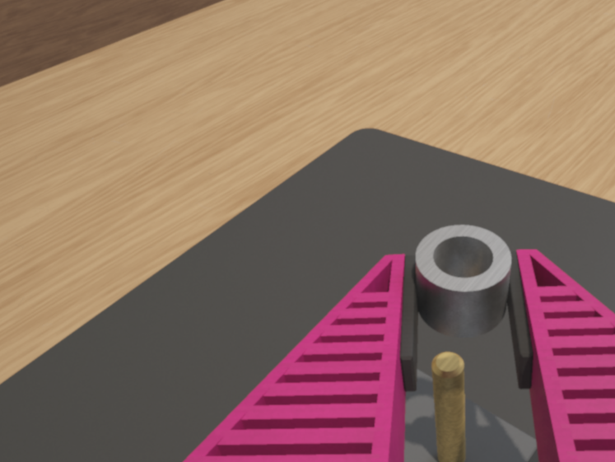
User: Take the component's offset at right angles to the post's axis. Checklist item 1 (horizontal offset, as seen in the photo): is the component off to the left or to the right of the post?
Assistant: Right
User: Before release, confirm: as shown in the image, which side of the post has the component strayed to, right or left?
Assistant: Right
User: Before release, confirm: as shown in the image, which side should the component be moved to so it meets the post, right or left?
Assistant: Left
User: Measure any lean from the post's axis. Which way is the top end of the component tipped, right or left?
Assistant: It's tipped right.
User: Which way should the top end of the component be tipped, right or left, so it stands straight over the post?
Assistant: It should be tipped left.
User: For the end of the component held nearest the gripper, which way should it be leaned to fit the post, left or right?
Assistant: left
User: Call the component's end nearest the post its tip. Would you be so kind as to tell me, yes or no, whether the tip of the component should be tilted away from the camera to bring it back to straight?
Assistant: No
